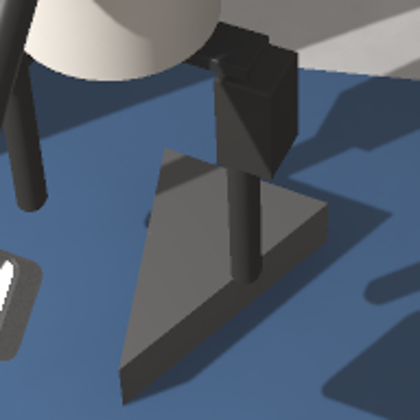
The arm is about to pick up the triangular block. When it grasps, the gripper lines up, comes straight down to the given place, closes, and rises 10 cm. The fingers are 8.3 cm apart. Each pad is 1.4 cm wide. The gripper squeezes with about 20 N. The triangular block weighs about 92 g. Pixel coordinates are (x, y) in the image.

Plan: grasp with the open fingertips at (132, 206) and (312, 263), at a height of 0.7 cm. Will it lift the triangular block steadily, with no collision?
Yes
